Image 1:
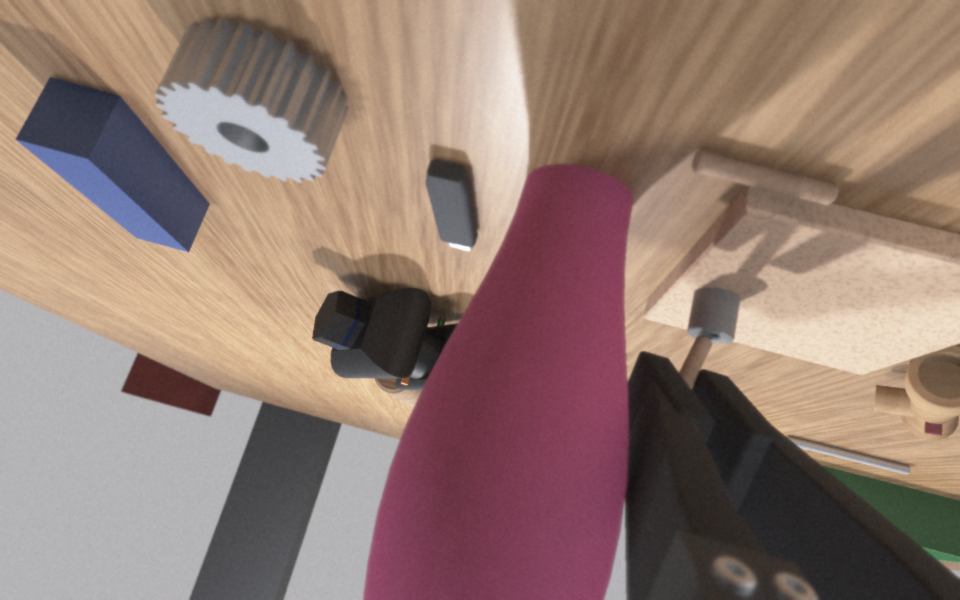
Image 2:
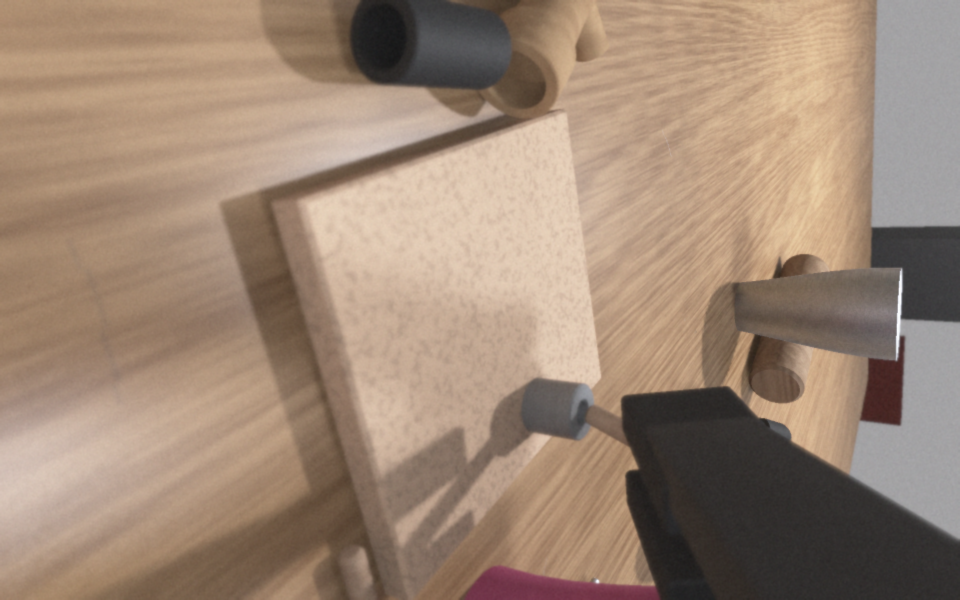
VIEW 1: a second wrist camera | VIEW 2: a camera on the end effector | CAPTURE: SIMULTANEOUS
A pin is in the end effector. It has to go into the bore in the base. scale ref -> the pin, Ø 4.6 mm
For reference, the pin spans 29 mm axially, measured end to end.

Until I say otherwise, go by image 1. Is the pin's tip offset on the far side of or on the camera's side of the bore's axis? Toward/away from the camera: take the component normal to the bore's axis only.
Far side
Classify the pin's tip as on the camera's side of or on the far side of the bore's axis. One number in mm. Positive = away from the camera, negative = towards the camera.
+1.1
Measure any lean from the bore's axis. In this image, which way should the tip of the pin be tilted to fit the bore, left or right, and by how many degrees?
Left, 14 degrees
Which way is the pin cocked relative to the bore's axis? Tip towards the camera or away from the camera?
Away
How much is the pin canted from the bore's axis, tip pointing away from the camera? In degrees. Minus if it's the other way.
+14
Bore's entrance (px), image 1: (710, 336)
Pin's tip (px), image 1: (705, 339)
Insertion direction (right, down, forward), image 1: [0.25, -0.92, 0.30]
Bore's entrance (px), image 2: (582, 412)
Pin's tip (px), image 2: (588, 412)
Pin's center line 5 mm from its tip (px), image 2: (608, 422)
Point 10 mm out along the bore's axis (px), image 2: (625, 418)
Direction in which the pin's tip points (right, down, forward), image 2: [-0.76, -0.37, 0.54]
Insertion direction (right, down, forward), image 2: [-0.84, -0.04, 0.55]
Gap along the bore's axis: 0.7 mm
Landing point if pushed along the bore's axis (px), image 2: (585, 411)
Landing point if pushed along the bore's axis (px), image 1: (705, 336)
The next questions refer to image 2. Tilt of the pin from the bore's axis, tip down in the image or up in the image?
Up
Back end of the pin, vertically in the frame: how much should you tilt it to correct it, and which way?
19°, up
